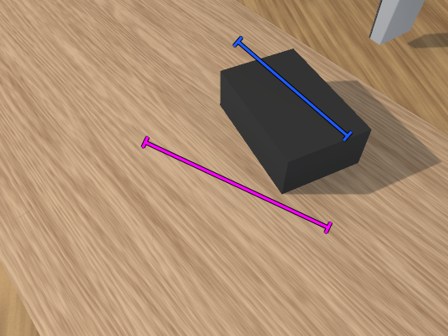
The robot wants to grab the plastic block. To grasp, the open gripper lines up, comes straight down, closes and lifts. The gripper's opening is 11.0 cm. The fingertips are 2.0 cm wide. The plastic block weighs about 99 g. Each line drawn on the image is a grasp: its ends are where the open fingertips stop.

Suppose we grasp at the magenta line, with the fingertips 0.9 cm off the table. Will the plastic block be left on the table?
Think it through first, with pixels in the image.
Open fingertips: (145, 142) and (328, 227)
Way in: clear.
Between the pads: nothing. They close 0.3 cm to the side of it.
Answer: Yes
